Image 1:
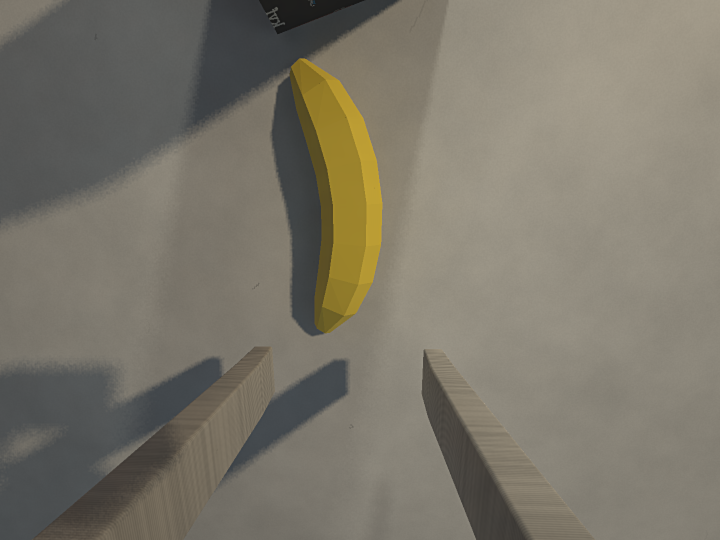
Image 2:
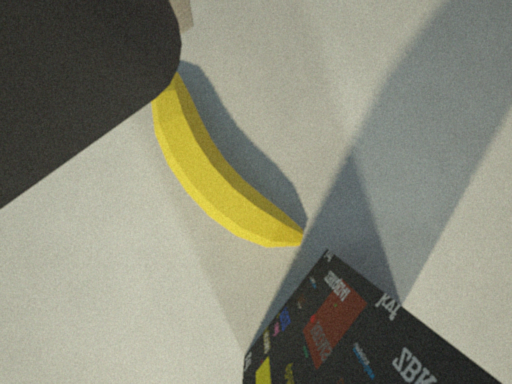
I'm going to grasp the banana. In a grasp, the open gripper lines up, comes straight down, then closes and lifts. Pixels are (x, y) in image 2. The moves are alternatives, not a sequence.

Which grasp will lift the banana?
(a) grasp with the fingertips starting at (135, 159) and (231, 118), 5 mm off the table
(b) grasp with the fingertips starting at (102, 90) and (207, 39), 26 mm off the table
(a)
